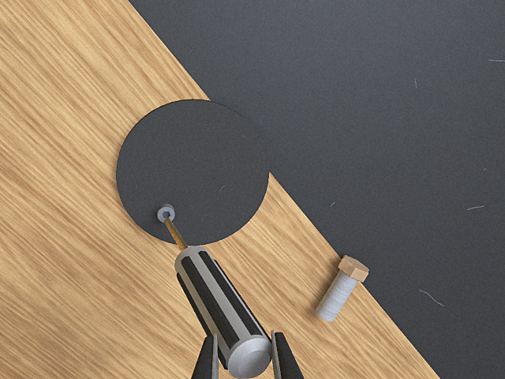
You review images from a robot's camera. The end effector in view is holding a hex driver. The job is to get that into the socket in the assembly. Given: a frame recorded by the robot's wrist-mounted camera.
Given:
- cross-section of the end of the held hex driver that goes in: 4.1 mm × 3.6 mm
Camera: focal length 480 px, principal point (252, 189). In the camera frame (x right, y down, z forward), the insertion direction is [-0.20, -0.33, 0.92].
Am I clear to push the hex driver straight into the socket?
No. Tilt the hex driver's rear end 12 deg left and 4 deg toward the camera, pivoting on its tip. Roll it 10 deg clockwise, as seen from its rear end. Move the hex driver 0.6 mm toward the camera. Then guide it straight in.

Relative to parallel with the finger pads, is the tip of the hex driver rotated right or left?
Left
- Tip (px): (167, 220)
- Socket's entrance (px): (166, 215)
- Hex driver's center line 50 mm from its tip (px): (193, 263)
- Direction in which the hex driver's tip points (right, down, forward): [-0.41, -0.37, 0.84]
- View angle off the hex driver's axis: 30 deg
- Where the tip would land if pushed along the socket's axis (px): (166, 216)
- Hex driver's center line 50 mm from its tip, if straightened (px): (171, 260)
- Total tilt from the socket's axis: 13 deg
